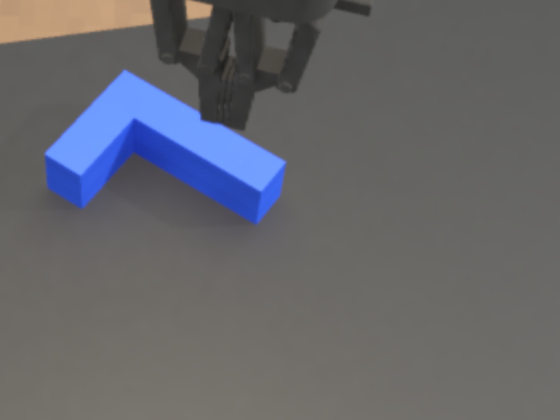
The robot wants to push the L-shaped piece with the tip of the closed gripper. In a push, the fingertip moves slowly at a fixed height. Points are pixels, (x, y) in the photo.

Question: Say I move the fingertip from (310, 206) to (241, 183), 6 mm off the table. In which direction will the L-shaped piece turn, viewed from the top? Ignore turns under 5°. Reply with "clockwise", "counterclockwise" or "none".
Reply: none
